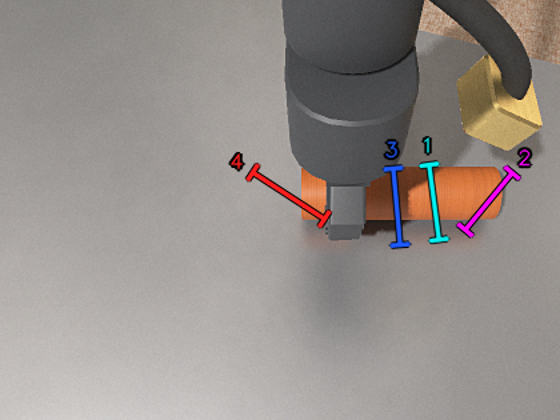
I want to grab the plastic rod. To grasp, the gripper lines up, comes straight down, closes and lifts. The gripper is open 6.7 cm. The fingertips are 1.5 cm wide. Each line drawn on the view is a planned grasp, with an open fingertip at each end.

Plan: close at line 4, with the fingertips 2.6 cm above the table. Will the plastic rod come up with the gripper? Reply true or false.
false
